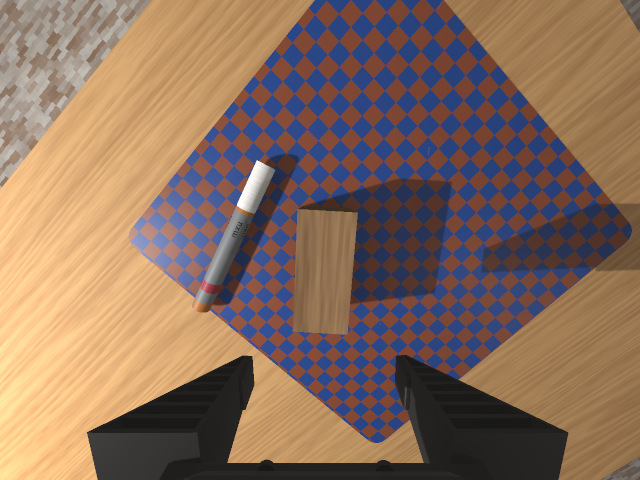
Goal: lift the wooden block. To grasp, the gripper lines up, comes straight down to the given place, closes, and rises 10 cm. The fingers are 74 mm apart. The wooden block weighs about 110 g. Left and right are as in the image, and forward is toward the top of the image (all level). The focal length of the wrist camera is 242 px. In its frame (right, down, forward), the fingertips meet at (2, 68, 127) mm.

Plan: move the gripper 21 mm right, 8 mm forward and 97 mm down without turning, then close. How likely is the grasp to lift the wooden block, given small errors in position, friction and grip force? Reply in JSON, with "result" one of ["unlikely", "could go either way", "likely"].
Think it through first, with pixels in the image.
Open fingertips: (306, 286) and (387, 285)
Their height above the table: 3 mm
Way in: a finger hits the wooden block at (300, 320).
Answer: {"result": "unlikely"}

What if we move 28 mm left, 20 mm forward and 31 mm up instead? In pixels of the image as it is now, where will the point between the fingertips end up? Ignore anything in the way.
(251, 382)

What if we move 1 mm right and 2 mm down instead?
(325, 366)

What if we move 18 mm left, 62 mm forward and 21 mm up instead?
(278, 269)
